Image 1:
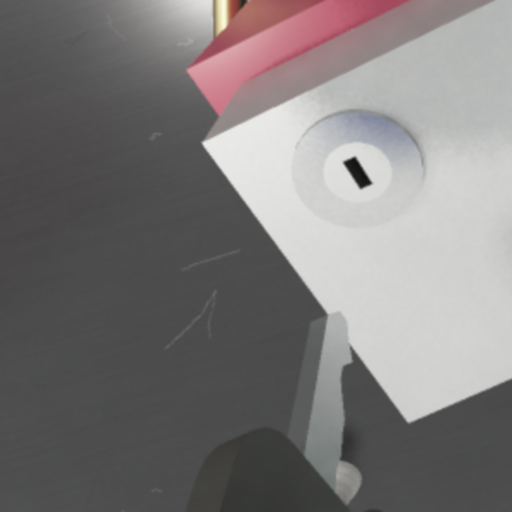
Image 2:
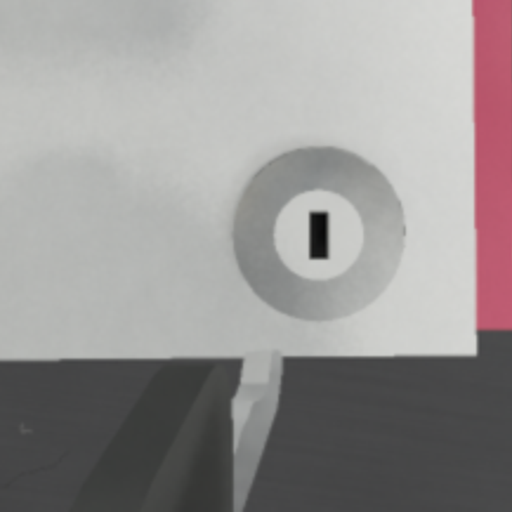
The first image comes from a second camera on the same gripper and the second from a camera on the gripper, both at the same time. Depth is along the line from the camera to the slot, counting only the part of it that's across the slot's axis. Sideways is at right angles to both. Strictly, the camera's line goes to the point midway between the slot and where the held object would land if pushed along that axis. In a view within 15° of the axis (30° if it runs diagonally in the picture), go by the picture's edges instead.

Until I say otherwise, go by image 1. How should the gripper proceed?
It's lined up and straight, so slide it straight in.

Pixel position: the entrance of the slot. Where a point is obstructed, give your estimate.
[357, 172]

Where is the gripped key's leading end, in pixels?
[335, 319]

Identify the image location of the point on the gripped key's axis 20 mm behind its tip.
[314, 454]

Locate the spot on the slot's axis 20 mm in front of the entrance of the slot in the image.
[348, 234]

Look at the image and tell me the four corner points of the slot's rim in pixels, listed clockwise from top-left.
[341, 161], [355, 155], [373, 183], [360, 190]

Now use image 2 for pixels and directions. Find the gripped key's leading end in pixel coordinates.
[269, 359]

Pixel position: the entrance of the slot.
[318, 235]

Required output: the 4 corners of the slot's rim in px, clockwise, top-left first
[308, 210], [328, 210], [329, 259], [309, 259]

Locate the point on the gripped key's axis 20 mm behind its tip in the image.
[221, 480]

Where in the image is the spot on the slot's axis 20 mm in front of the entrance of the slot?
[297, 286]

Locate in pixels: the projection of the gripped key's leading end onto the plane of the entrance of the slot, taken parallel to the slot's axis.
[319, 235]

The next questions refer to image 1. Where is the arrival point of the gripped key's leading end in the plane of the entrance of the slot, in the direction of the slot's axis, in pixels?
[357, 172]
